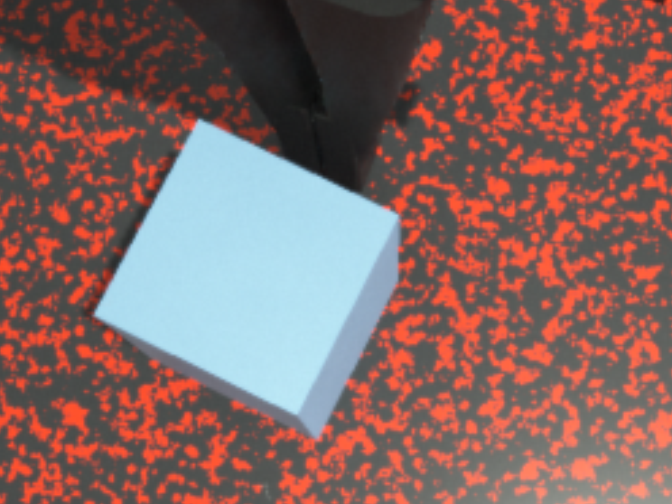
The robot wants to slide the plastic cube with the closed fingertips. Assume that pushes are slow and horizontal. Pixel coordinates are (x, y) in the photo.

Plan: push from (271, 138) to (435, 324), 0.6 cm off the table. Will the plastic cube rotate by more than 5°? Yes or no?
Yes
